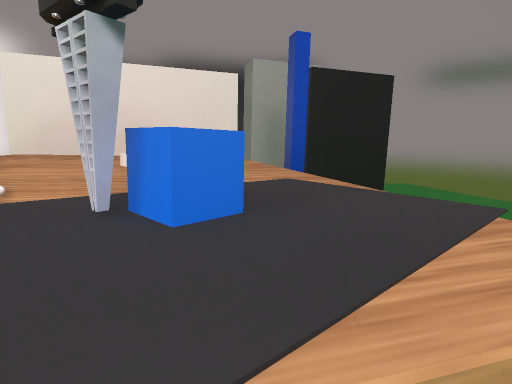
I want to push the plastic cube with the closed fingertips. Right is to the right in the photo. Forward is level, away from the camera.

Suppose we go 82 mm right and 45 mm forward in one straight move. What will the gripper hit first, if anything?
The plastic cube
